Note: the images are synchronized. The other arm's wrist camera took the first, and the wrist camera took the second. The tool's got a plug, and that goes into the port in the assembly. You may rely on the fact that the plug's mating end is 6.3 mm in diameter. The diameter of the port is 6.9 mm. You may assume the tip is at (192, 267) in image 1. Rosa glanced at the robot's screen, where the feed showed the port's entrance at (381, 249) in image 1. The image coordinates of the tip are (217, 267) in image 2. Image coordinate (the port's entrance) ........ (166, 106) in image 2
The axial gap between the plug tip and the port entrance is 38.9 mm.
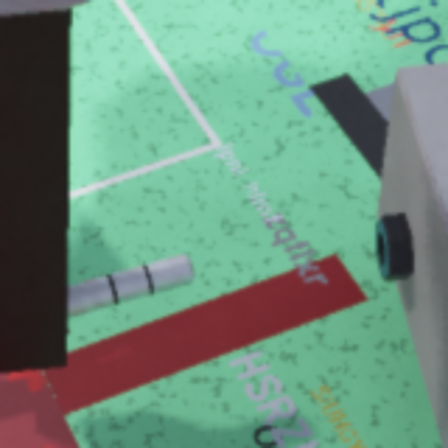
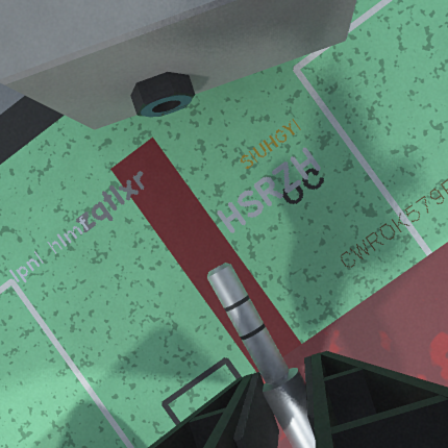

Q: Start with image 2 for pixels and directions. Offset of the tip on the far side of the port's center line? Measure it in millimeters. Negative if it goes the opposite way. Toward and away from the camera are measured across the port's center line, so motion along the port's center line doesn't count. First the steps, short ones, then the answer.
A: Image 2: tip at (217, 267), port at (166, 106)
Image 1: tip at (192, 267), port at (381, 249)
Let g be the gap along the axis, d the offset away from image 2's camera, and s the offset to the right in image 2
s ≈ -0.6 mm
In image 2 it looks 37.2 mm out along the axis: 0.96 g + 0.3 d = 37.2
In image 1 it looks -0.3 mm across the axis (down is positive): 0.51 d + 0.86 s = -0.3
Solving: g = 38.6 mm, d = 0.4 mm
Final answer: +0.4
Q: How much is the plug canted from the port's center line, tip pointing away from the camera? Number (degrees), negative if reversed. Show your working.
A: If it were straight, the plug would be seen about 91° from end-on
It's seen about 91° from end-on
Its tail end leans 91 - 91 = 0°
Final answer: 0
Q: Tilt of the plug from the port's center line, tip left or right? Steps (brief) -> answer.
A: Tip at (217, 267)
30 mm back along its center line: (279, 379)
If it were straight, that would be at (257, 389)
The difference has a component of 24.0 px right
At about 4.3 px/mm, that's 24.0 / 4.3 = 5.6 mm
Its tail end leans asin(5.6 / 30) = 11° that way, so its tip points left
Final answer: left
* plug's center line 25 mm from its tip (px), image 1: (74, 300)
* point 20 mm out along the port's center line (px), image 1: (284, 259)
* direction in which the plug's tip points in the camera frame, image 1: [0.96, -0.27, 0.12]
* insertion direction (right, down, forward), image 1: [0.99, -0.11, 0.04]
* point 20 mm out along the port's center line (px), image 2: (193, 189)
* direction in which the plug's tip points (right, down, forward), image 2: [-0.48, -0.88, -0.03]
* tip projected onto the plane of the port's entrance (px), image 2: (164, 107)
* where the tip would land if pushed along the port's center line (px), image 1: (380, 247)
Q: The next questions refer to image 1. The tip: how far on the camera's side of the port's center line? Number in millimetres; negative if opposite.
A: -0.6
